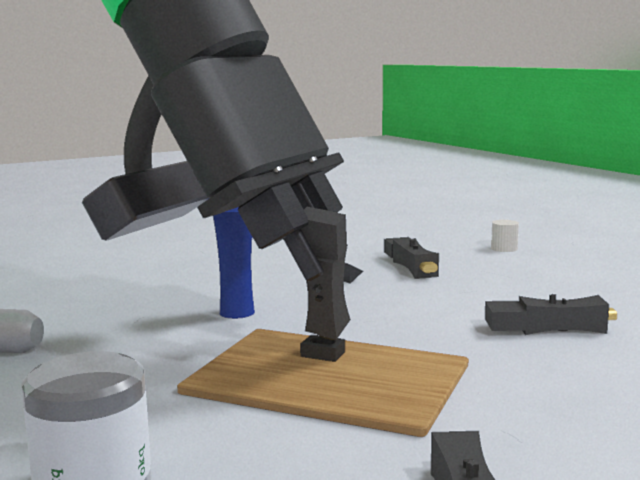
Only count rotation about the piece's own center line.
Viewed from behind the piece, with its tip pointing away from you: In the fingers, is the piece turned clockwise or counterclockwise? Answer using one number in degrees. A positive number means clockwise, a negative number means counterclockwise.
-1
